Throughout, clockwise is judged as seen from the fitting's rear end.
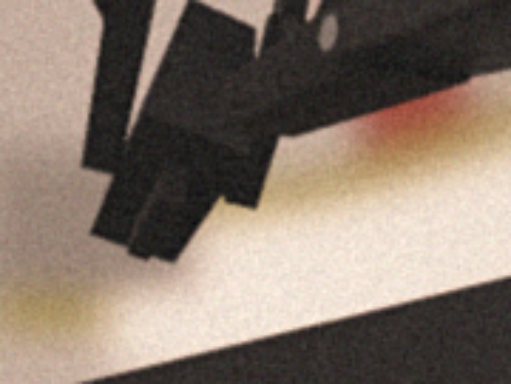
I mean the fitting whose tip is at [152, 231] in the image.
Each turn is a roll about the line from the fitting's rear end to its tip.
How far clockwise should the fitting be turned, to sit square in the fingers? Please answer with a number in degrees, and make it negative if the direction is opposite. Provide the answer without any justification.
+10

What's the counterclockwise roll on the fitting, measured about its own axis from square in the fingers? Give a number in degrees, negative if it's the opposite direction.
+10
